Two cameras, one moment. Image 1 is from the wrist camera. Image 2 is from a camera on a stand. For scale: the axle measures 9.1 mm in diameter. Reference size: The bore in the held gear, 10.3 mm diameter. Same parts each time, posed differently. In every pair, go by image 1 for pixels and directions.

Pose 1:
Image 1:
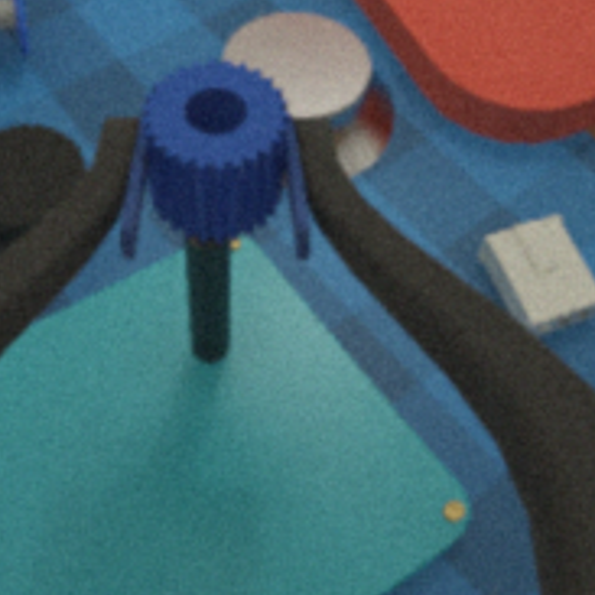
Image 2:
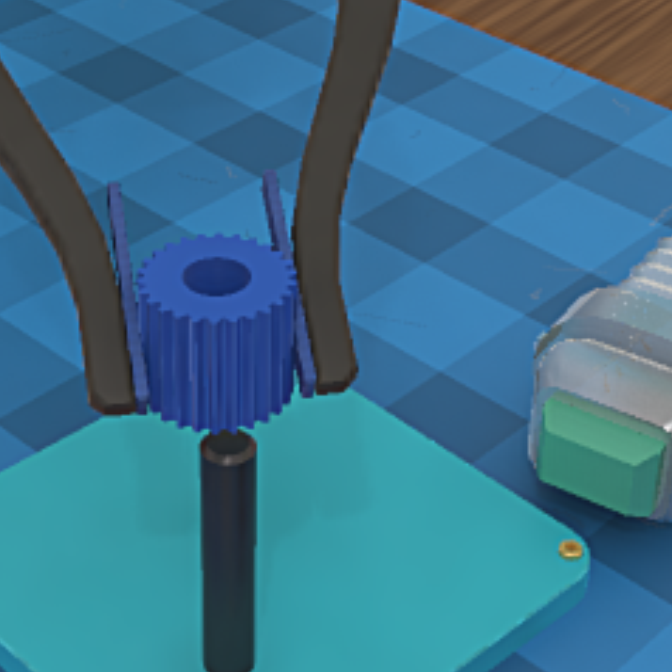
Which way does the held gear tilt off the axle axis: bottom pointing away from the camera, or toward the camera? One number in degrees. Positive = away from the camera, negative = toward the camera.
0
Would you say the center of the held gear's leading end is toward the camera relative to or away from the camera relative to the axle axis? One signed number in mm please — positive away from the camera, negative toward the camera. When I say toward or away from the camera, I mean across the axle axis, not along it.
0.2
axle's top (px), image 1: (207, 225)
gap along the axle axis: 11.5 mm

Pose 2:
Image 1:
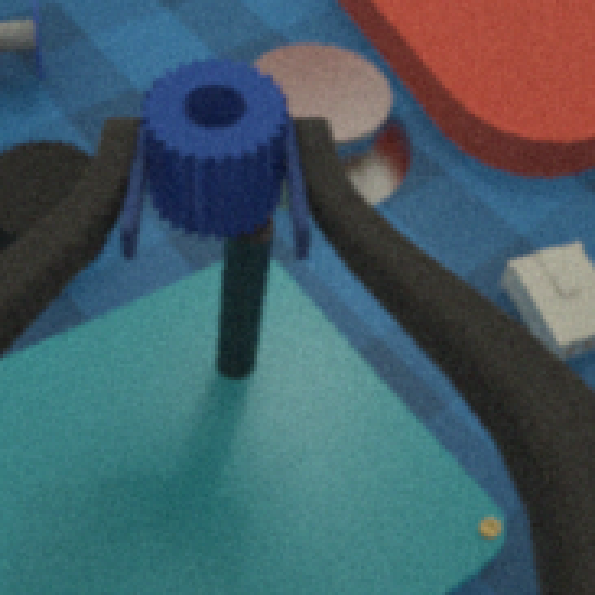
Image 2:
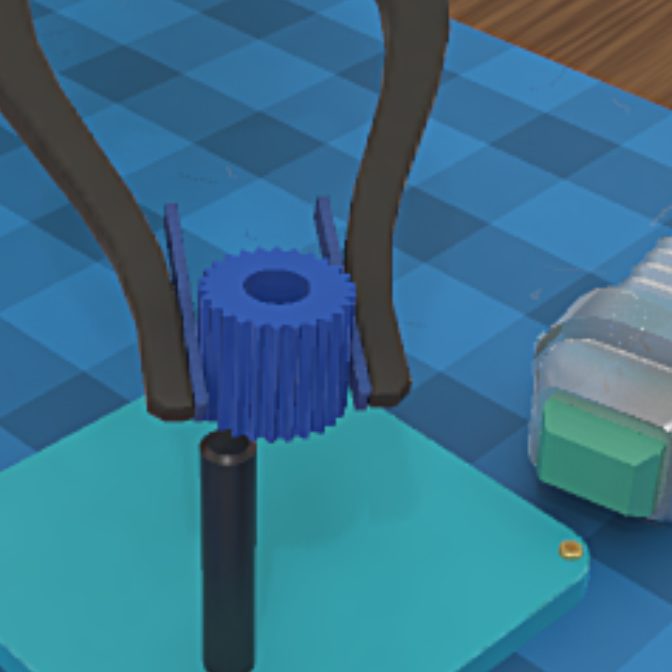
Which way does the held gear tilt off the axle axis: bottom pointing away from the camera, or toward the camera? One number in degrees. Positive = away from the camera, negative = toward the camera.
3
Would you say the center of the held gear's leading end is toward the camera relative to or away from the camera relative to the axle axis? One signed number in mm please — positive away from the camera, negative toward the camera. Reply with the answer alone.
0.2
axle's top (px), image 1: (250, 221)
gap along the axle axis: 8.3 mm

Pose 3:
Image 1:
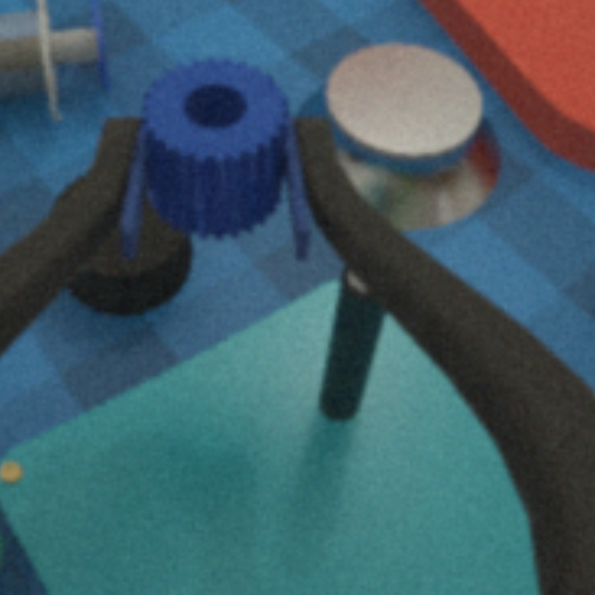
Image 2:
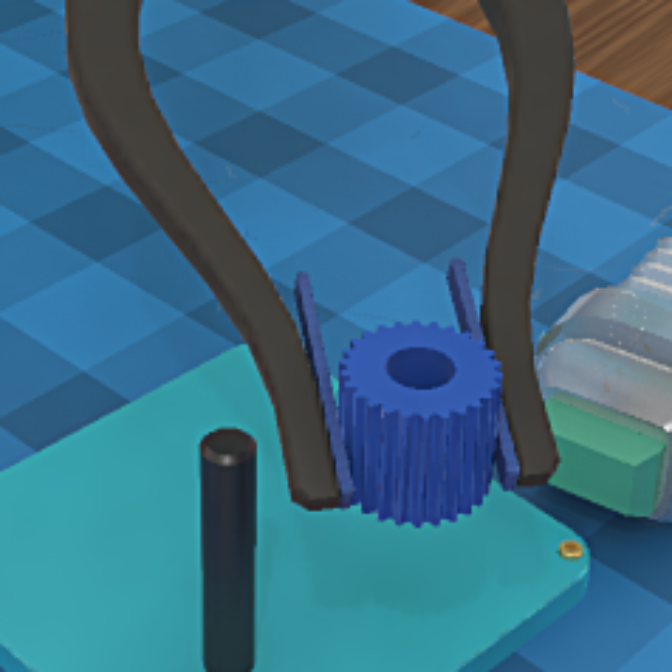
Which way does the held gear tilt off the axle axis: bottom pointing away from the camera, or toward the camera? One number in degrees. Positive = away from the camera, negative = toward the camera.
0
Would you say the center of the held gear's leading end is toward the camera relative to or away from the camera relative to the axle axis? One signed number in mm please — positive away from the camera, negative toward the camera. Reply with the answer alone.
13.5
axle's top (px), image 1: (368, 274)
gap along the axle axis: 3.5 mm

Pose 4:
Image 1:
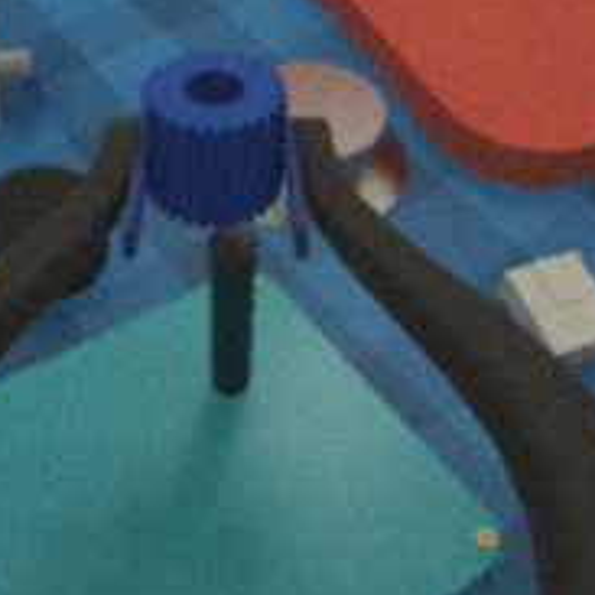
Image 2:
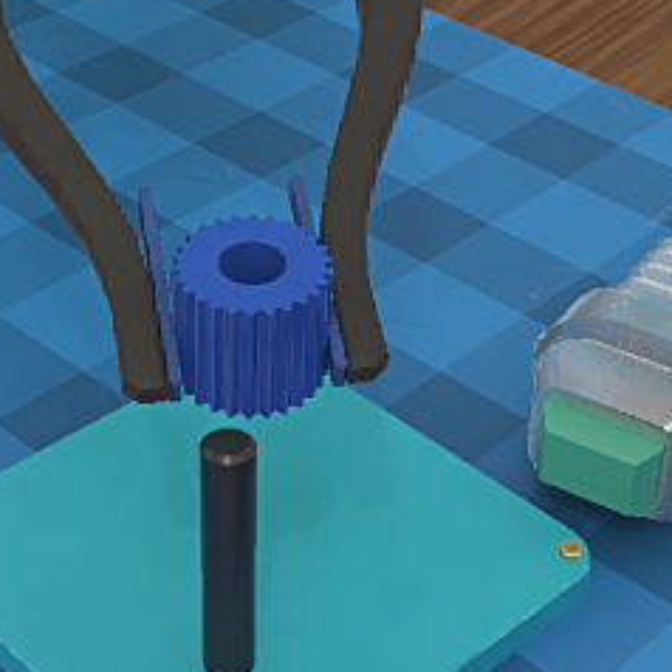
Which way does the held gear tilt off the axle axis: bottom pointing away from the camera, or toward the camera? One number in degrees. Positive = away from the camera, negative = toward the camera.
-5
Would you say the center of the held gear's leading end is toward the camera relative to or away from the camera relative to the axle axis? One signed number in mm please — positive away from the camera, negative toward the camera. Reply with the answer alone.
0.0
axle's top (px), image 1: (233, 238)
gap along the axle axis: 14.4 mm
